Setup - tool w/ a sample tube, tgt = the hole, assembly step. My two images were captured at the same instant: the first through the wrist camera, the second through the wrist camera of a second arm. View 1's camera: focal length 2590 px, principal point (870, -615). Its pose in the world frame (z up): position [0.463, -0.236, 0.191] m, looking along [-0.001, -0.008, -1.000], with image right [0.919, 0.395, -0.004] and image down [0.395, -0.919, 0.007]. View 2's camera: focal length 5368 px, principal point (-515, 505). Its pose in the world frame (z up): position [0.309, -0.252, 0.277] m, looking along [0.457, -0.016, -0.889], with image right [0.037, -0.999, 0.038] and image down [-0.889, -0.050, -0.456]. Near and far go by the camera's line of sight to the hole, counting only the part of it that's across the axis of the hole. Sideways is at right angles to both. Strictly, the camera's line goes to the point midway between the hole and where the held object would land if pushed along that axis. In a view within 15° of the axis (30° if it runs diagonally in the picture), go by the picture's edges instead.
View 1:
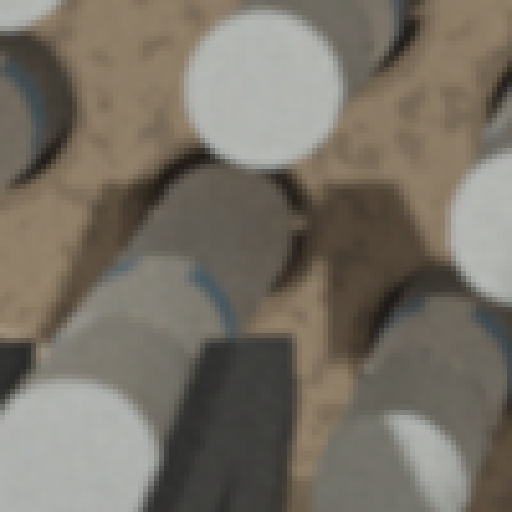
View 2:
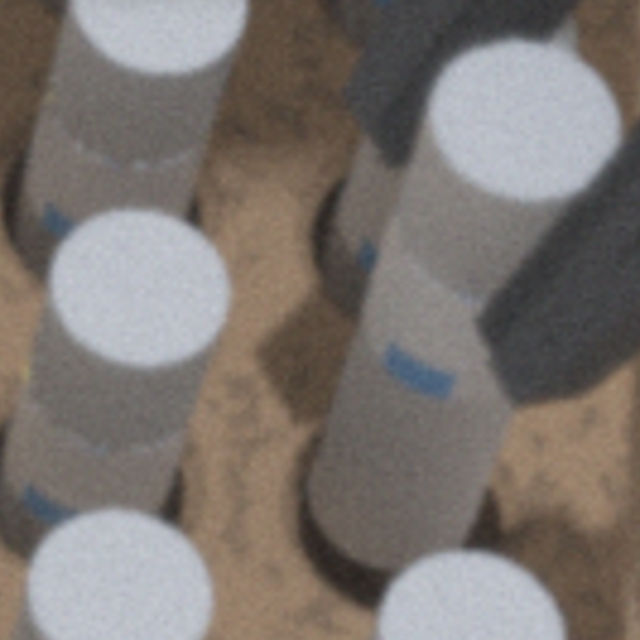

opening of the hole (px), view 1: (217, 233)
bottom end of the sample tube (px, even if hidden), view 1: (227, 226)
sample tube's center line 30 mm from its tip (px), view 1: (110, 405)
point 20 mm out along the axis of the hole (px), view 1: (131, 345)
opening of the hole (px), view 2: (403, 514)
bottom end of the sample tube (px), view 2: (389, 503)
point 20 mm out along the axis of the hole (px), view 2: (477, 337)
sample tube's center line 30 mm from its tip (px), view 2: (492, 210)
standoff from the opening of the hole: 0.3 mm
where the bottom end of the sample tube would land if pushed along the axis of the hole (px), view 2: (388, 506)
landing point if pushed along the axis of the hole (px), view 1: (228, 224)

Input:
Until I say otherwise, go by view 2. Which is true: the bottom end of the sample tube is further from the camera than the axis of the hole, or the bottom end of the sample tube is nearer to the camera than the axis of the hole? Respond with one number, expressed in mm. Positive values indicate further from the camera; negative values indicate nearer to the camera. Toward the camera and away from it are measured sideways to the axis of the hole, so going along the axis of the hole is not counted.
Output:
0.1

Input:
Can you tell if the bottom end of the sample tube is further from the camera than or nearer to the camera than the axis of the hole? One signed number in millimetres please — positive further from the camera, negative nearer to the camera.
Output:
0.1

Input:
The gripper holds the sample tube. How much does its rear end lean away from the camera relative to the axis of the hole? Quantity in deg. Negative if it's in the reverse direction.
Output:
1

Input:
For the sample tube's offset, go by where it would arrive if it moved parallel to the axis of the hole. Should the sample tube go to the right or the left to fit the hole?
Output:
It should go to the right.

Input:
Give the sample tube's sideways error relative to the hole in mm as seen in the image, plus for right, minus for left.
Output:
-0.9 mm

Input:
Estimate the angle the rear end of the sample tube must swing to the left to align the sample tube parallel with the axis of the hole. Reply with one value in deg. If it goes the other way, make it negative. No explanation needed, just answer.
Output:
-1
